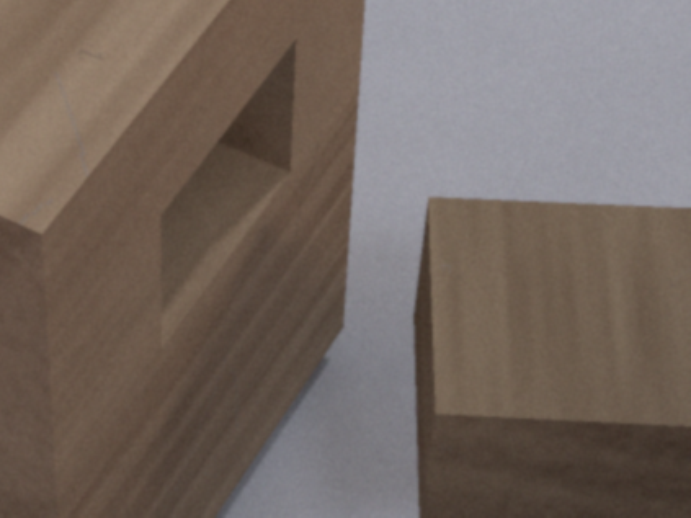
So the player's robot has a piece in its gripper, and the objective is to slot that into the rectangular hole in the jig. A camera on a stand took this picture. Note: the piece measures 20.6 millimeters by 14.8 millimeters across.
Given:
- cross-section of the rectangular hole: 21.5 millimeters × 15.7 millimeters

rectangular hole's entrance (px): [229, 192]
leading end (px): [423, 361]
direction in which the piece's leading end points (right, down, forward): [-1.00, -0.04, 0.07]
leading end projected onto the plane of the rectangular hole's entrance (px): [209, 267]
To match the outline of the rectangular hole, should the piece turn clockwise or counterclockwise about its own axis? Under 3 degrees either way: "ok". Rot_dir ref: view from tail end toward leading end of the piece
ok
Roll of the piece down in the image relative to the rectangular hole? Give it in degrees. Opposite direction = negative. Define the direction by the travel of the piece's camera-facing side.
1
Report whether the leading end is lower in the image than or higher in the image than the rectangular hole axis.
lower
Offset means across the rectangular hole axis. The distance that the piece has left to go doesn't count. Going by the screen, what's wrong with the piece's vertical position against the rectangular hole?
It's low
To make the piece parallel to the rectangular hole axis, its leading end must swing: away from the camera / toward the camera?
away
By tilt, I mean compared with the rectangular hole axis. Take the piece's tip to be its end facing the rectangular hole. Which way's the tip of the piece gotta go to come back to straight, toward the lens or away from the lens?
Away
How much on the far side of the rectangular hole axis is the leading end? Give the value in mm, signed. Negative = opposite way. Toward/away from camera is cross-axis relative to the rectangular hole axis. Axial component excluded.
2.9
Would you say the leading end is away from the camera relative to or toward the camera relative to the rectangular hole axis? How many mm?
2.9 mm away
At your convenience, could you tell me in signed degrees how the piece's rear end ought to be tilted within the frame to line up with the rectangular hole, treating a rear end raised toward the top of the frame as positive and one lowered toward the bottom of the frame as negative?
-21°
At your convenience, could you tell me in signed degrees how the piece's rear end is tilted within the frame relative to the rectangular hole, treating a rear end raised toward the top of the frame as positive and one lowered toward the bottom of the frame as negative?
+21°
